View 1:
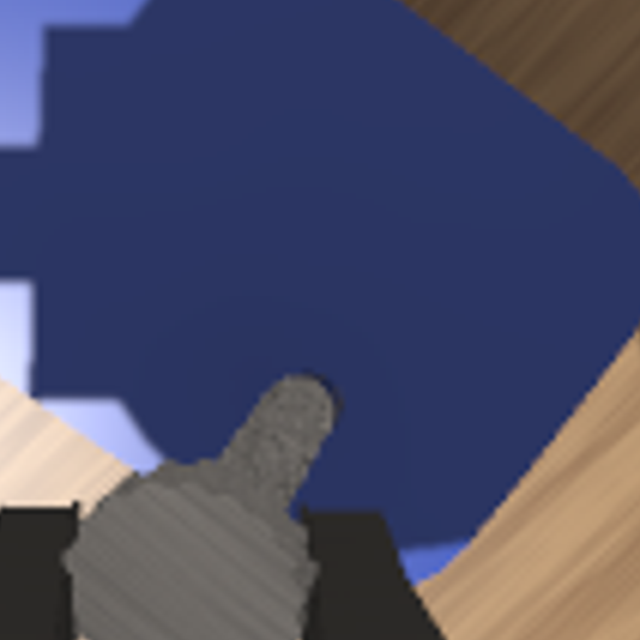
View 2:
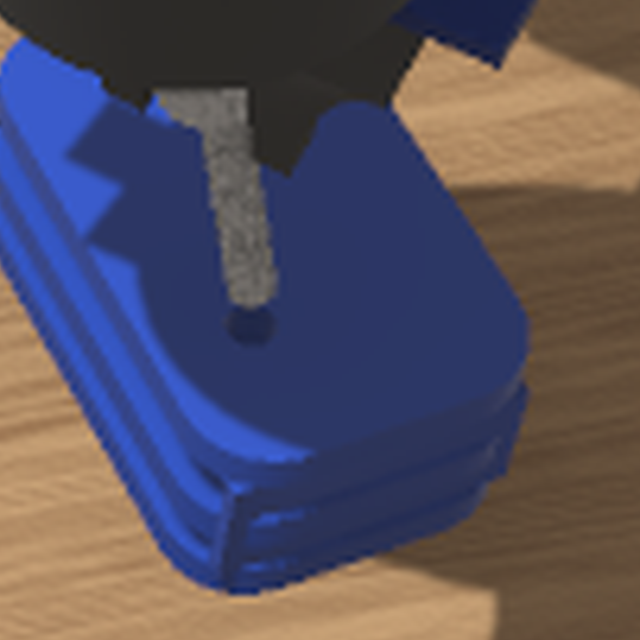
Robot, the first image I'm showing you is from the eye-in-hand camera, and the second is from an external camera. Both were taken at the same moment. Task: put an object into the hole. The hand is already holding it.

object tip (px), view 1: x=298, y=409
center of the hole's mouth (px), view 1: x=306, y=406
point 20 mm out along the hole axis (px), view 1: x=324, y=465
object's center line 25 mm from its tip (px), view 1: x=250, y=487
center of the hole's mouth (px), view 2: x=251, y=325
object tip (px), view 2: x=252, y=290
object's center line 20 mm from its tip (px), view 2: x=238, y=201
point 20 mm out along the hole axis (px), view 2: x=266, y=249
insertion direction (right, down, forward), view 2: [-0.02, 0.58, 0.81]
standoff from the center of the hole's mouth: 6.5 mm
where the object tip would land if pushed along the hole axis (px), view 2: x=247, y=314
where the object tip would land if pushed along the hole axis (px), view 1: x=294, y=392
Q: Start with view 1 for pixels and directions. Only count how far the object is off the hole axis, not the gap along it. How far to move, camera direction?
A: 2.1 mm away from the camera.
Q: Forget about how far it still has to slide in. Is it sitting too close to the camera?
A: Yes
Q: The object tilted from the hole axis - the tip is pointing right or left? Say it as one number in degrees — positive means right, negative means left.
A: 14
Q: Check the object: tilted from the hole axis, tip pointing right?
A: yes
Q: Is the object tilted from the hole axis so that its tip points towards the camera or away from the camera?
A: away
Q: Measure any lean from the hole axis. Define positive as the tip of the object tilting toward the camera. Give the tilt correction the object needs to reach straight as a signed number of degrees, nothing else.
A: 4
